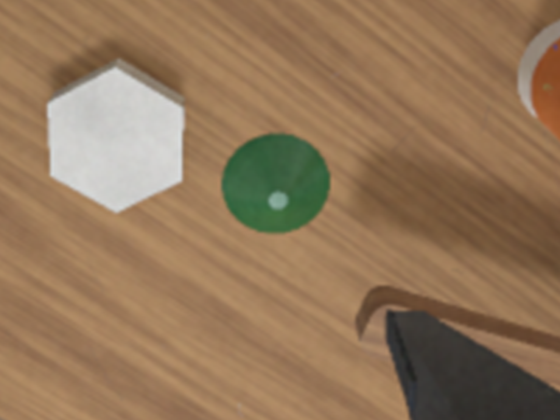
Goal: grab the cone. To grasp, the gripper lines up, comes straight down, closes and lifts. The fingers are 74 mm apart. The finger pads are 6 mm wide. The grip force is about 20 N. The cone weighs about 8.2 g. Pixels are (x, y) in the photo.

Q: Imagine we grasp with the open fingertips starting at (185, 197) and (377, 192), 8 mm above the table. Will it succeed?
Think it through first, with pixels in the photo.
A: Way in: clear.
The fingers overlap it by 8 mm from their tips.
They meet a corner or a slope.
That's too steep for friction to hold.
Answer: No
